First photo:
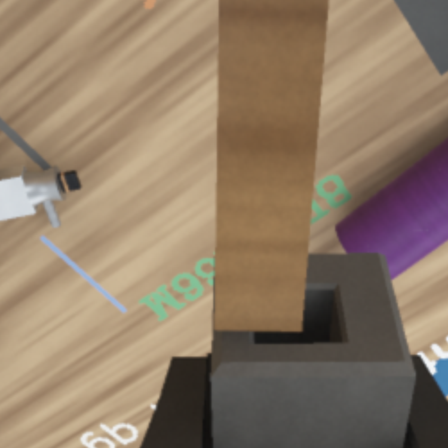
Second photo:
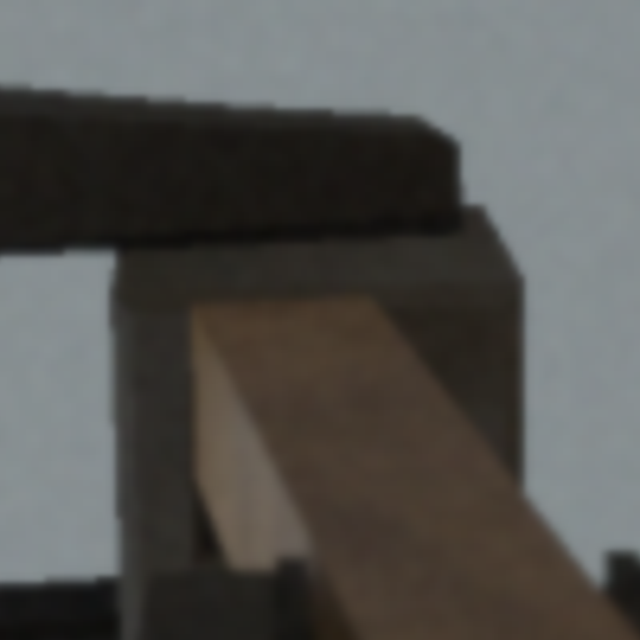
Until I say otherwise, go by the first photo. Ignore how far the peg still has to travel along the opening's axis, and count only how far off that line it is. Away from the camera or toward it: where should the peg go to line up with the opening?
Away from it
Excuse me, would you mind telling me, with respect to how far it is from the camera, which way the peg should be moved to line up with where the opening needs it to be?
Farther from the camera
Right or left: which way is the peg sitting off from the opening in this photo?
left
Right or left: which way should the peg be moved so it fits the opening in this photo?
right
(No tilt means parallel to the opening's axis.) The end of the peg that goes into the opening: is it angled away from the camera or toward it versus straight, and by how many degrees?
Toward the camera, 7°
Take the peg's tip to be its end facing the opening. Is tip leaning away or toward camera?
toward
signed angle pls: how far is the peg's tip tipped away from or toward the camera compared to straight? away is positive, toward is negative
-7°
